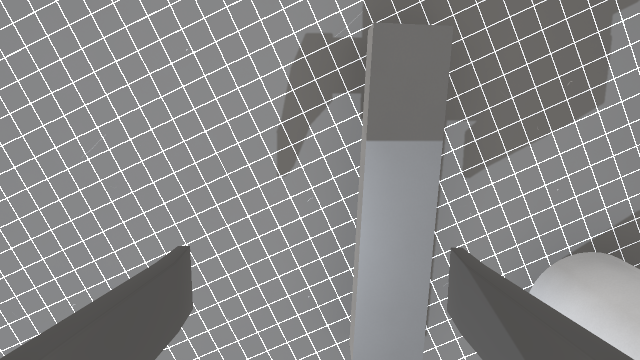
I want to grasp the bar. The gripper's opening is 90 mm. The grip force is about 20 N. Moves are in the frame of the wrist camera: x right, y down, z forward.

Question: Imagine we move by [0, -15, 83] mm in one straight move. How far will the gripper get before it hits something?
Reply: About 72 mm

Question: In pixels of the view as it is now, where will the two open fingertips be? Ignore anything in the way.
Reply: [236, 215] and [404, 217]

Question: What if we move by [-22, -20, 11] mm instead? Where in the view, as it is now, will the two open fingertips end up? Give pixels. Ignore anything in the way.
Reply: [140, 218] and [381, 219]

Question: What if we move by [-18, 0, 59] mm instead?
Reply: [190, 251] and [377, 252]

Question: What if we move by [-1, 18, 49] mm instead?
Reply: [220, 293] and [416, 295]
